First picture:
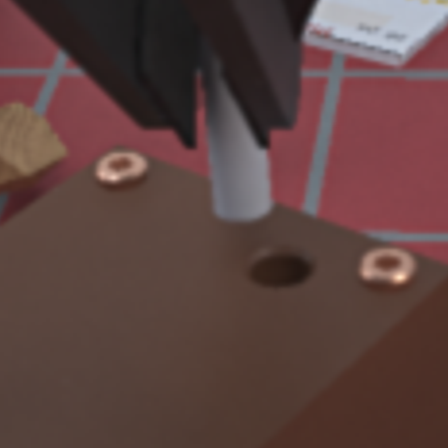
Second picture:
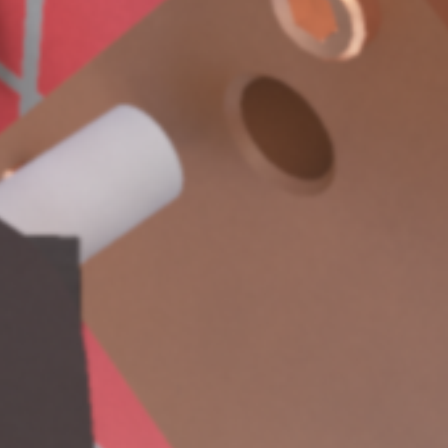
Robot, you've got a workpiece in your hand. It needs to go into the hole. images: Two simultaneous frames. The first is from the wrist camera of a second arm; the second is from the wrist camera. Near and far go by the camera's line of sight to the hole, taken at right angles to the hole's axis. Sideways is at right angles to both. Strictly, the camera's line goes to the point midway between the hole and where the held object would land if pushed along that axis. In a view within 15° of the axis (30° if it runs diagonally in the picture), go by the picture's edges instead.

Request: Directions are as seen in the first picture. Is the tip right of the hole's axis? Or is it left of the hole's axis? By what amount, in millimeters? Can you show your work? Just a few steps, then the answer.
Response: Tip at (243, 206), hole at (280, 266)
Gap along the axis ≈ 3.3 mm
Pushed straight in, it lands at (245, 230)
Its miss has a component of 31.9 px left
Scale that way ≈ 8.93 px/mm
Offset = 31.9 / 8.93 = 3.6 mm
=> Left, 3.6 mm
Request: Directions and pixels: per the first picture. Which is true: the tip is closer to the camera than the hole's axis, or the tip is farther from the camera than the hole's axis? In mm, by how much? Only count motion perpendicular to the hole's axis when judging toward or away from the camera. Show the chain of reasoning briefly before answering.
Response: The first picture: tip at (243, 206), hole at (280, 266)
The second picture: tip at (144, 152), hole at (278, 134)
Let g be the gap along the axis, d the offset away from the first picture's camera, and s the offset to the right in the first picture
s ≈ -3.6 mm
In the first picture it looks 7.1 mm out along the axis: 0.82 g + 0.58 d + 0.01 s = 7.1
In the second picture it looks -4.1 mm across the axis (down is positive): -0.81 d - 0.59 s = -4.1
Solving: g = 3.3 mm, d = 7.7 mm
=> Farther, 7.7 mm
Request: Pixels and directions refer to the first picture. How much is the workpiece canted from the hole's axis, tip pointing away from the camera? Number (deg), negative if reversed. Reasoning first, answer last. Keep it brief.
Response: Tip at (243, 206)
10 mm back along its center line: (235, 127)
If it were straight, that would be at (237, 130)
The difference has a component of 3.2 px farther from the camera
At about 4.66 px/mm, that's 3.2 / 4.66 = 0.7 mm
Its back end leans asin(0.7 / 10) = 4° that way, so its tip points closer to the camera
=> -4
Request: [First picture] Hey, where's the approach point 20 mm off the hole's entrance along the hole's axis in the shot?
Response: (269, 110)
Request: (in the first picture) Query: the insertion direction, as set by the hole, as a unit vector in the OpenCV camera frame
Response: [-0.03, 0.82, 0.58]
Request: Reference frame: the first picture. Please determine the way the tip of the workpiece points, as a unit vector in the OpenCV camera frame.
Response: [0.00, 0.85, 0.52]
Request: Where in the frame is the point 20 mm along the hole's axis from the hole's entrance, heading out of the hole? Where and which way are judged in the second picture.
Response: (32, 328)
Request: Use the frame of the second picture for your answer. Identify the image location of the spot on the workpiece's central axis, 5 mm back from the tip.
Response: (83, 193)
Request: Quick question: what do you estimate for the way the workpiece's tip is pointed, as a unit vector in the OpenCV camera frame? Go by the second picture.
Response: [0.77, -0.40, 0.50]
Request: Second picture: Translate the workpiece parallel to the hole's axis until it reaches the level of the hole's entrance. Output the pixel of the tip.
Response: (181, 125)
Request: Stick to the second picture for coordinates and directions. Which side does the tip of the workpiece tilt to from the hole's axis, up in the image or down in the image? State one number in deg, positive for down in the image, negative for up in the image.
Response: 3
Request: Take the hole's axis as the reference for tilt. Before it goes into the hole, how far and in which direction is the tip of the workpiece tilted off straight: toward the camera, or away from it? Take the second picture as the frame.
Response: 3° toward the camera
